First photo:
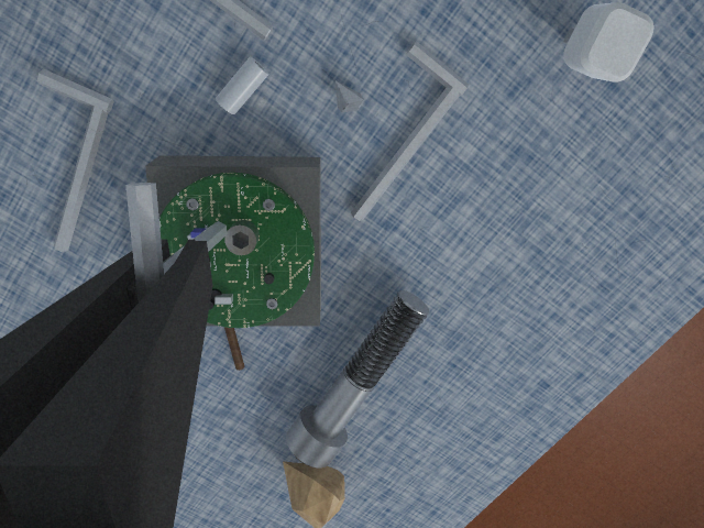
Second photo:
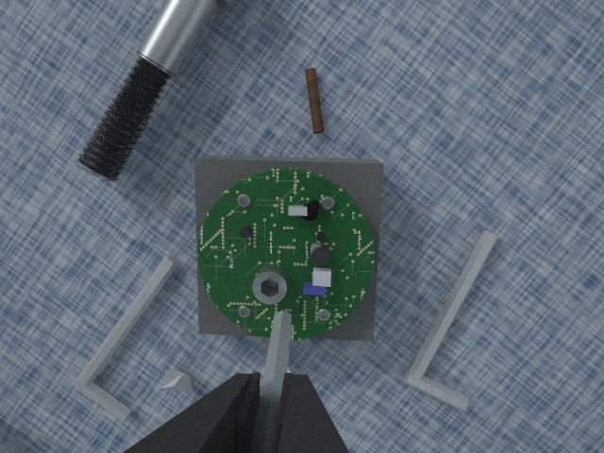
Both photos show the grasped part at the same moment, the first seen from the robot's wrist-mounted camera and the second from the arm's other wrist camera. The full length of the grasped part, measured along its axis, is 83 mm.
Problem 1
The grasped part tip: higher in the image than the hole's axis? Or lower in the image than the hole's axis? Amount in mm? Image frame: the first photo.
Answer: higher, 7.7 mm
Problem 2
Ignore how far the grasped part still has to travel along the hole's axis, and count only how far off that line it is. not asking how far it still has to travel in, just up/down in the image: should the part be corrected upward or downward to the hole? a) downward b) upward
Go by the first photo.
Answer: a
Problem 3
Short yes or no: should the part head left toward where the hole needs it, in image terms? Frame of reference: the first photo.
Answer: No
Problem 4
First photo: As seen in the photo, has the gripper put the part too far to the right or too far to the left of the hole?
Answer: It has put it too far to the left.
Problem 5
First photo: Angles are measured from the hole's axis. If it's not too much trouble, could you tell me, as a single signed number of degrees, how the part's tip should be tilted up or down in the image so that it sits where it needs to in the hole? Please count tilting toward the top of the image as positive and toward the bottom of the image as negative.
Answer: +3°
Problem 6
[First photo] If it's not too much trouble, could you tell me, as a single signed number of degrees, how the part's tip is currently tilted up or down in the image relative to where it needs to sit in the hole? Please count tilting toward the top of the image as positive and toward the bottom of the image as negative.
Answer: -3°
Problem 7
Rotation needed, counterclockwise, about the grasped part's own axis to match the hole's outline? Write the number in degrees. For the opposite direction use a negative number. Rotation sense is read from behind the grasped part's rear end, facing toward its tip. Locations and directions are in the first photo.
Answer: -1
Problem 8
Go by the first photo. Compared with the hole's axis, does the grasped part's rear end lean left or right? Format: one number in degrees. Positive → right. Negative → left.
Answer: -2
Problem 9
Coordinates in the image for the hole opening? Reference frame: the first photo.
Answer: (240, 240)
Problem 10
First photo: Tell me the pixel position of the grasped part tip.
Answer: (219, 229)
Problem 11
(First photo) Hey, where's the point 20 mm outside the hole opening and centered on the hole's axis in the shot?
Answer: (232, 253)
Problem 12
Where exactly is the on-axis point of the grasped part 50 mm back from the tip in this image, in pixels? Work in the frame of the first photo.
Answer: (182, 260)
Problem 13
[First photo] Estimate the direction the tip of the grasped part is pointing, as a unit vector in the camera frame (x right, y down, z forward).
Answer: [0.00, -0.26, 0.97]
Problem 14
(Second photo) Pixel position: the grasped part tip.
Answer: (283, 318)
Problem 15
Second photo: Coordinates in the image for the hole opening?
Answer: (269, 288)
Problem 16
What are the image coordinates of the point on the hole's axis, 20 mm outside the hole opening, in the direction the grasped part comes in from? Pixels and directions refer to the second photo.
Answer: (263, 306)
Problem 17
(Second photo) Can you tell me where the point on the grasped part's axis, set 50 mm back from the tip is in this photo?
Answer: (272, 399)
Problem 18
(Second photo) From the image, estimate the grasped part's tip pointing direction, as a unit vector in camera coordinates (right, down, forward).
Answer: [0.02, -0.25, 0.97]
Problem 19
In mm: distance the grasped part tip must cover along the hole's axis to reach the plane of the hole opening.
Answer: 11.8 mm
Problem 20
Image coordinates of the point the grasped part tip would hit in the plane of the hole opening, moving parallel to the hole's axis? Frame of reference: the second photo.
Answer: (285, 306)
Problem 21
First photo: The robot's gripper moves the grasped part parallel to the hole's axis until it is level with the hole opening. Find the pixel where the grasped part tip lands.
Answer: (224, 223)
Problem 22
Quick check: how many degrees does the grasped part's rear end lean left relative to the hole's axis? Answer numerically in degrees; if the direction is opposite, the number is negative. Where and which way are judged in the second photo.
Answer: -2
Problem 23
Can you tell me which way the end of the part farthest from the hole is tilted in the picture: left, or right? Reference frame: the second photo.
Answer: Right
